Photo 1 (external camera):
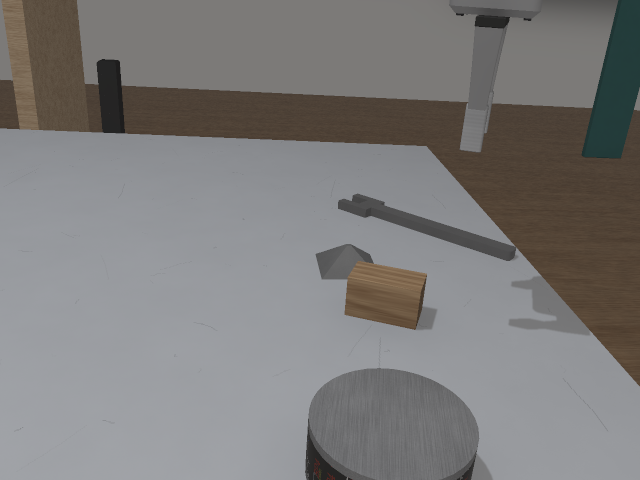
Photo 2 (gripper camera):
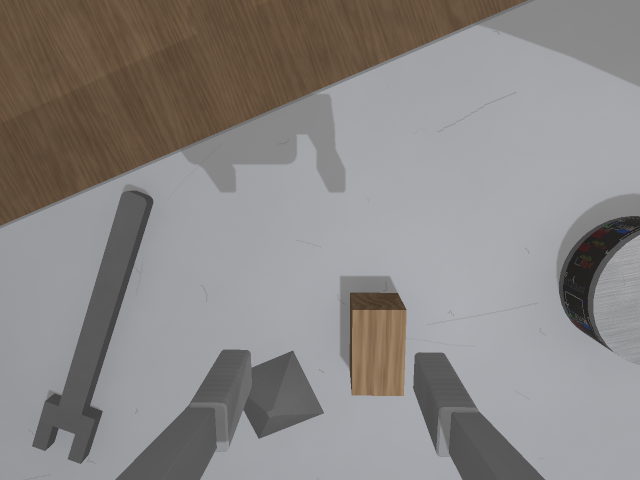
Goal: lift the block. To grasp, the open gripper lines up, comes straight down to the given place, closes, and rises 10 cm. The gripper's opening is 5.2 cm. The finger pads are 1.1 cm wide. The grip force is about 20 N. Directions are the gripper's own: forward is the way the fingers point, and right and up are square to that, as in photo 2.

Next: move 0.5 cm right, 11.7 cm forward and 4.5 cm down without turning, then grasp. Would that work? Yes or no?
No

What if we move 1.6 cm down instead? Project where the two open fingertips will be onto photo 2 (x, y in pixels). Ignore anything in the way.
(253, 414) and (411, 417)

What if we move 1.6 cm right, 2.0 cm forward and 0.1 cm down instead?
(306, 344) and (447, 346)

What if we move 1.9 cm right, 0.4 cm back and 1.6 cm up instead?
(308, 327) and (480, 329)

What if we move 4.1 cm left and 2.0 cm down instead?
(130, 421) and (285, 425)

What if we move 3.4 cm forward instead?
(268, 327) and (396, 328)

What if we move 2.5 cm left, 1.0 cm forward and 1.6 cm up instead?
(182, 310) and (334, 312)

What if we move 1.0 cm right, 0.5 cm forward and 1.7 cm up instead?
(282, 313) and (443, 315)
